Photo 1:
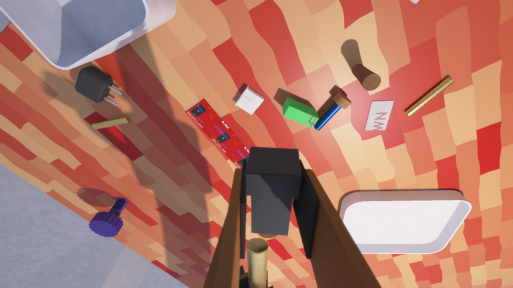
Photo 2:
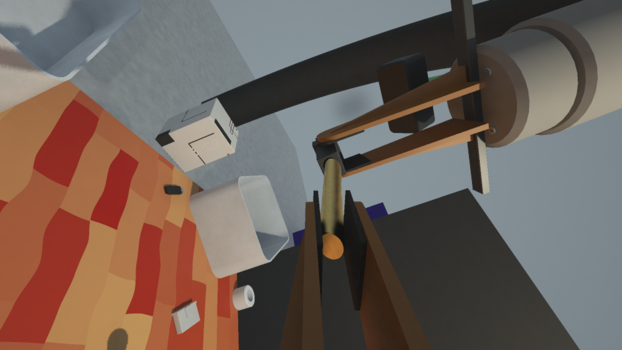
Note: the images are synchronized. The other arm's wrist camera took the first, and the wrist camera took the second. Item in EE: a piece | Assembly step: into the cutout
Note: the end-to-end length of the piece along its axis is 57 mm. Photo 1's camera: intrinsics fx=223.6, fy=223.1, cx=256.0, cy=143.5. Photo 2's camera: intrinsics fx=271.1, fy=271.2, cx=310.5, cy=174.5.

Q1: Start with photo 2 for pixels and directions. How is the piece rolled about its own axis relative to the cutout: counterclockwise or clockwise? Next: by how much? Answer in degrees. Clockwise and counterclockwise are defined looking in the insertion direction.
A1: clockwise, 3°
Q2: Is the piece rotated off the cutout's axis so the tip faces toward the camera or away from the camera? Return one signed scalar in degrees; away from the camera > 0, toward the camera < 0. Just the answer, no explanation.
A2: -1
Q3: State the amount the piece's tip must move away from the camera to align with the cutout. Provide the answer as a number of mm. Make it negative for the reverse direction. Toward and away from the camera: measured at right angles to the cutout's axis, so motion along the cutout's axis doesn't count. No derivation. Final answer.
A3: 5.2
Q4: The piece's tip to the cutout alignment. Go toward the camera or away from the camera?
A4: away
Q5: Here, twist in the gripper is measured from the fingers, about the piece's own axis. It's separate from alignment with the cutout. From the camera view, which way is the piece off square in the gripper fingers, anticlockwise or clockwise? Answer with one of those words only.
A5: anticlockwise
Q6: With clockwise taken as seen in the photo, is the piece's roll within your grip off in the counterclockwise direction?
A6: Yes
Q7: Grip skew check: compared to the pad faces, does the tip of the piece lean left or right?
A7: right
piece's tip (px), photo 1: [257, 245]
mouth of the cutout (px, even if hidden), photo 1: [270, 222]
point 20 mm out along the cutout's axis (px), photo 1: [268, 249]
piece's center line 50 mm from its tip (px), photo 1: [257, 286]
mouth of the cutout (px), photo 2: [331, 167]
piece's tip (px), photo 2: [333, 167]
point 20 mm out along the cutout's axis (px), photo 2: [335, 182]
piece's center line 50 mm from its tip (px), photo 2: [331, 230]
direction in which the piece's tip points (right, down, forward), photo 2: [0.08, -0.41, 0.91]
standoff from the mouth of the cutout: 14.6 mm
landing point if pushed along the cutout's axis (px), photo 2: [330, 157]
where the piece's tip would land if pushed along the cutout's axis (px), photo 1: [257, 224]
